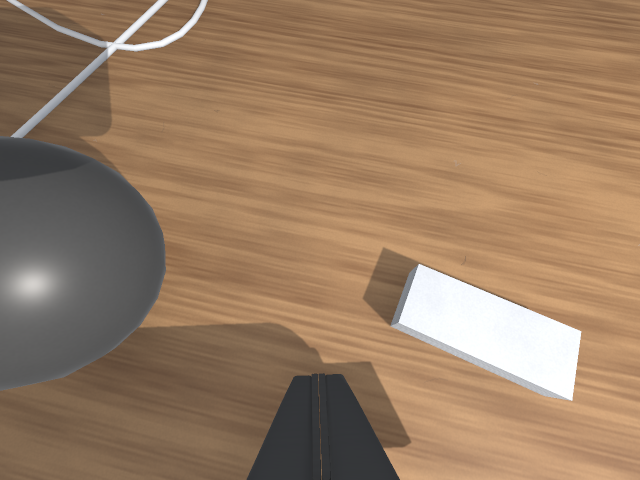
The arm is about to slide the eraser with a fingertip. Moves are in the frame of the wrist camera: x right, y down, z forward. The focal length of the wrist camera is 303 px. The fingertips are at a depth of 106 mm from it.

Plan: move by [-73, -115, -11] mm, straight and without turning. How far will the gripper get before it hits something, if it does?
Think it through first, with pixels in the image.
Path of the gripper's tip: [318, 383] to [84, 34]
Height above the table: 7 mm to 58 mm
After 70 mm, a finger hits the ball at [113, 267].
Answer: About 70 mm

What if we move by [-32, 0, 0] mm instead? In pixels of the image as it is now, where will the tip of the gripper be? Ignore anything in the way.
[227, 383]

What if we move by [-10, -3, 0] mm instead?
[289, 375]

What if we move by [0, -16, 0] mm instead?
[318, 337]

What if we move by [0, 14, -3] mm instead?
[318, 429]
